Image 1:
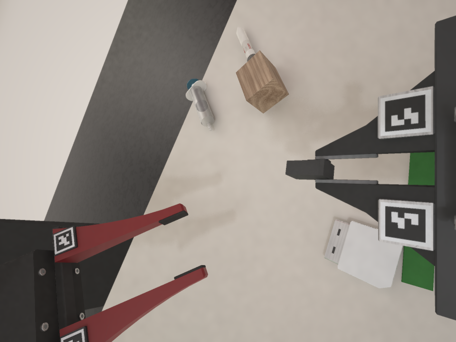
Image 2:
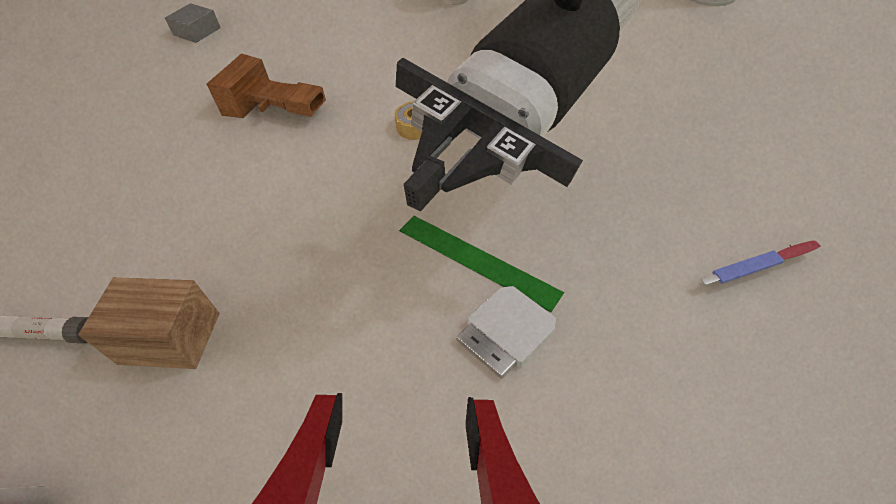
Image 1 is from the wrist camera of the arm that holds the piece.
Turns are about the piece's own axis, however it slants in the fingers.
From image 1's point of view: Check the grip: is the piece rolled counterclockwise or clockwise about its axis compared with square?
clockwise

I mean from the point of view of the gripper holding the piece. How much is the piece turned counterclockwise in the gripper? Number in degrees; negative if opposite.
-13

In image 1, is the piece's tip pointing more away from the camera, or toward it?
away
